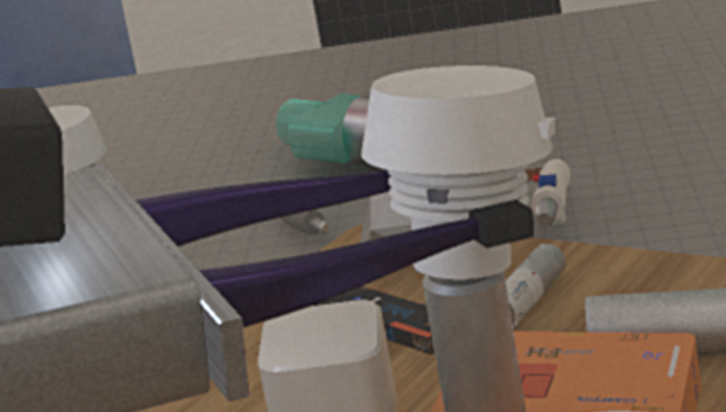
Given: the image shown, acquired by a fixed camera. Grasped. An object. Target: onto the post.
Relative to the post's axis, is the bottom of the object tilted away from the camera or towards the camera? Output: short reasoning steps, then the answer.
If it were straight, the object would be seen about 66° from end-on
It's seen about 72° from end-on
Its top leans 72 - 66 = 6° away from the camera, so its bottom points towards the camera
Answer: towards
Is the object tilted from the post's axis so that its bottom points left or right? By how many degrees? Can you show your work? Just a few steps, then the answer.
Bottom at x=462, y=263
50 mm back along its center line: x=453, y=106
If it were straight, that would be at x=437, y=112
The difference has a component of 17.6 px right
At about 3.31 px/mm, that's 17.6 / 3.31 = 5.3 mm
Its top leans asin(5.3 / 50) = 6° that way, so its bottom points left
Answer: 6° left
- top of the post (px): x=462, y=271
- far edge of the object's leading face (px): x=459, y=248
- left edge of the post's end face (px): x=428, y=275
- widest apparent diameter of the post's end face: 69 px
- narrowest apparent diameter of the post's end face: 29 px
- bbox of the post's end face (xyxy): [428, 256, 496, 286]
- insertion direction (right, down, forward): [0.19, 0.95, 0.23]
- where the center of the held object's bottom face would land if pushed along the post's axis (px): x=463, y=271
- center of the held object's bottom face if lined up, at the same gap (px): x=460, y=263
